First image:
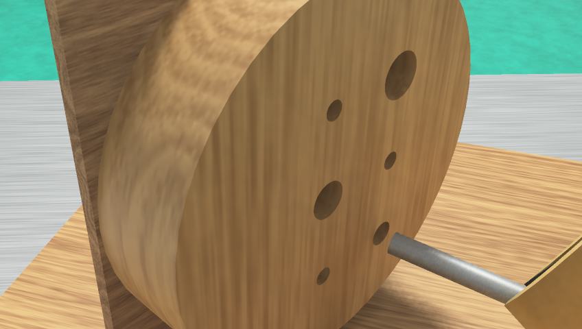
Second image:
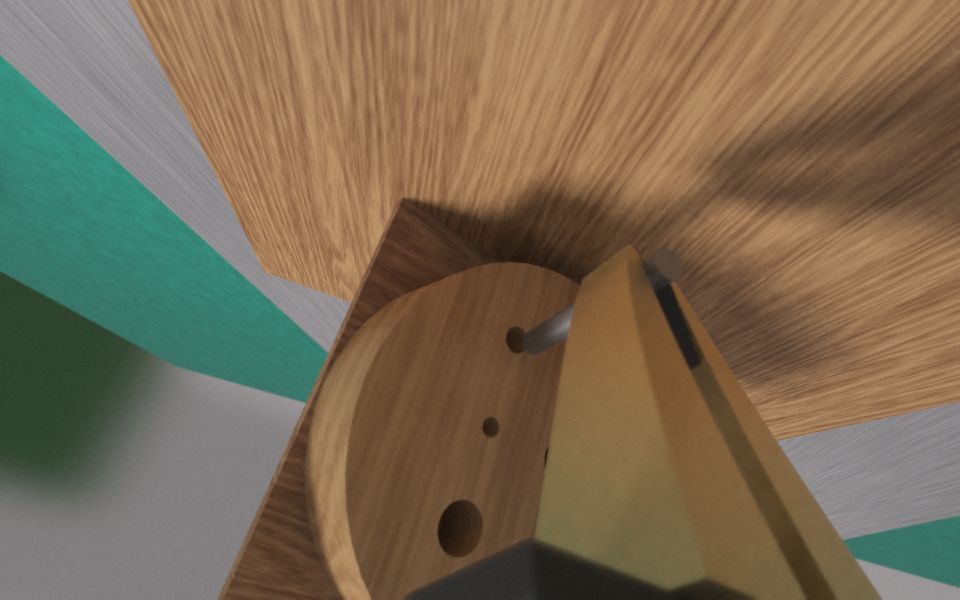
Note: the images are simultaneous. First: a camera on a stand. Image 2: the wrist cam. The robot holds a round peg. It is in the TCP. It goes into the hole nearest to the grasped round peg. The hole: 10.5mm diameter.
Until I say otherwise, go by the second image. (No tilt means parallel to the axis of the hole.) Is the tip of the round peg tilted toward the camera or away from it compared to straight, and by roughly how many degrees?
Away from the camera, 9°
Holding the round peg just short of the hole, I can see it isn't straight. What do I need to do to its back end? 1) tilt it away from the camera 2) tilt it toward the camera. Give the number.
1
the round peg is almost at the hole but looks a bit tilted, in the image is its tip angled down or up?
its tip is angled down.
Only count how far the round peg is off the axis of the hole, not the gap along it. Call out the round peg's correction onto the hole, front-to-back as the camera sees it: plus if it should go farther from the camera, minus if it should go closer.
-1 mm
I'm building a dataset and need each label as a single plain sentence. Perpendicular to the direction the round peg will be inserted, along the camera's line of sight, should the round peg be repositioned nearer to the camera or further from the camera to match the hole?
It should be repositioned nearer to the camera.
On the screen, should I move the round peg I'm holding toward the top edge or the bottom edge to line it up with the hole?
top
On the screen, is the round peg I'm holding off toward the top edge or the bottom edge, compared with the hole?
bottom
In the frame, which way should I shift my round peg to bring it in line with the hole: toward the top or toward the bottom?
top
